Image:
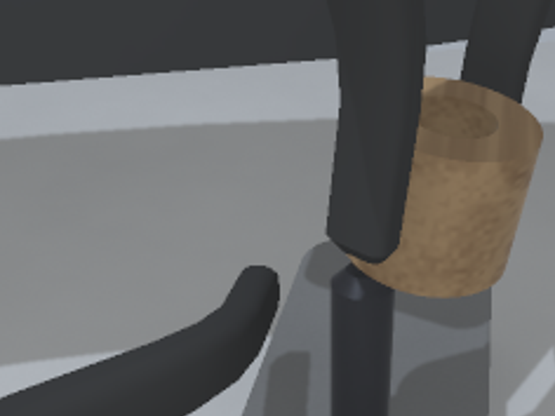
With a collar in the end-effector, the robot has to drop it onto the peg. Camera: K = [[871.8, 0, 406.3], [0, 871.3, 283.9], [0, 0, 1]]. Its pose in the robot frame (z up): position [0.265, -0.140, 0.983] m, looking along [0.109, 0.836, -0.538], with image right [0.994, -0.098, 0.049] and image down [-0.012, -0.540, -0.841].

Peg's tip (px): [363, 269]
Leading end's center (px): [424, 247]
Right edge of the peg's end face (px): [380, 270]
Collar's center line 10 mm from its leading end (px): [438, 181]
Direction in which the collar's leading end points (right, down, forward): [-0.16, 0.79, 0.59]
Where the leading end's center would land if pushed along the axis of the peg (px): [423, 264]
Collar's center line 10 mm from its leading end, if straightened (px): [429, 177]
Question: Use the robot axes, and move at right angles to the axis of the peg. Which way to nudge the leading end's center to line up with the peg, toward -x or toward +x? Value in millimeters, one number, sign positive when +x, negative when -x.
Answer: -7.9
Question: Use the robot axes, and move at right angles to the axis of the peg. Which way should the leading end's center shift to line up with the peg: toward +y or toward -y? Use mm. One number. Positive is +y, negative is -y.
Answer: -1.1
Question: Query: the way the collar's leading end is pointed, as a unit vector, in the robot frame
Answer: [-0.11, 0.08, -0.99]
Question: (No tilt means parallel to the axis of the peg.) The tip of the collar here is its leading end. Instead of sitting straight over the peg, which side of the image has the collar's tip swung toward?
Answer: Left
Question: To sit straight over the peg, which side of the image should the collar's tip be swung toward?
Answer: Right
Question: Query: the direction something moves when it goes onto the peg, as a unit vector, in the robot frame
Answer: [0.00, 0.00, -1.00]
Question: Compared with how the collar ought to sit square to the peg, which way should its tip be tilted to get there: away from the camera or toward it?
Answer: Toward it
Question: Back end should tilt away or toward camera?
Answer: away
